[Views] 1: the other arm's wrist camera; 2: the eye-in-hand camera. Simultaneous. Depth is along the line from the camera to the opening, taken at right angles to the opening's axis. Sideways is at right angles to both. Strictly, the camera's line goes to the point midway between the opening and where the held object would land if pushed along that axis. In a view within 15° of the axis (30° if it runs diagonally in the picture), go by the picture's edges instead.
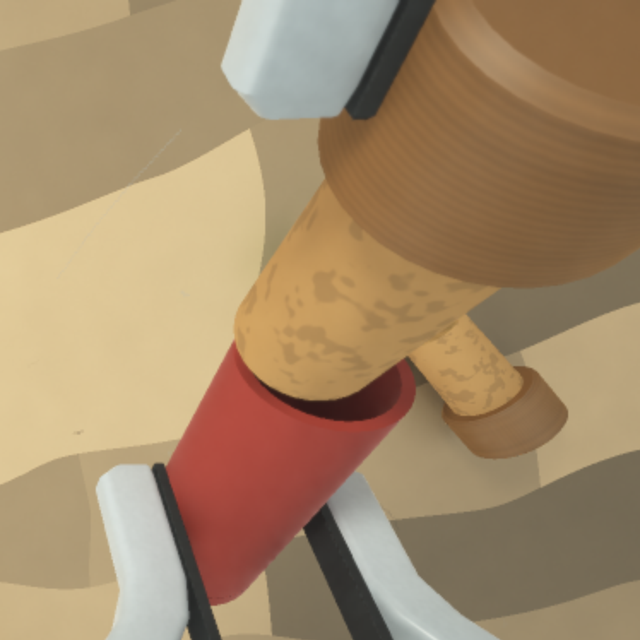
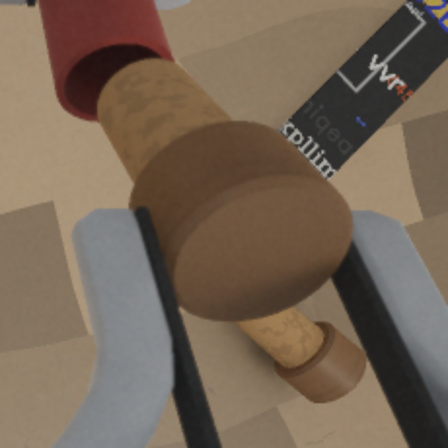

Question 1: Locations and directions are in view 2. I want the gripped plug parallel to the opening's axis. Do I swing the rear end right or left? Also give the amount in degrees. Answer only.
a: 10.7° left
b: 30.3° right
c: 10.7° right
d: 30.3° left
a
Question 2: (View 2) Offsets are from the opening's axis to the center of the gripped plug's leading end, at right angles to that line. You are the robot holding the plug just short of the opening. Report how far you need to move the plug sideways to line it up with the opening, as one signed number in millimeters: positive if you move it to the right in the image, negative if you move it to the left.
-3 mm
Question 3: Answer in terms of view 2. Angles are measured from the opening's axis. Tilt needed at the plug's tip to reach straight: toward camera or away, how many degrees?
Toward, 13.3°
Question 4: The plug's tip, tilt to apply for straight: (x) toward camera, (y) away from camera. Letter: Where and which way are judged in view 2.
x
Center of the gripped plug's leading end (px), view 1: x=308, y=335
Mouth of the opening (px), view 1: x=322, y=365
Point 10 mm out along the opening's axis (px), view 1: x=371, y=294
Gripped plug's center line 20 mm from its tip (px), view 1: x=431, y=208
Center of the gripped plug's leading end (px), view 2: x=144, y=102
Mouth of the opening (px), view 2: x=114, y=81
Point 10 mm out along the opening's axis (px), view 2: x=126, y=126
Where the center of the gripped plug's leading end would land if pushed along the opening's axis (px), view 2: x=138, y=81
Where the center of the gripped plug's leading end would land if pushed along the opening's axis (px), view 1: x=288, y=366
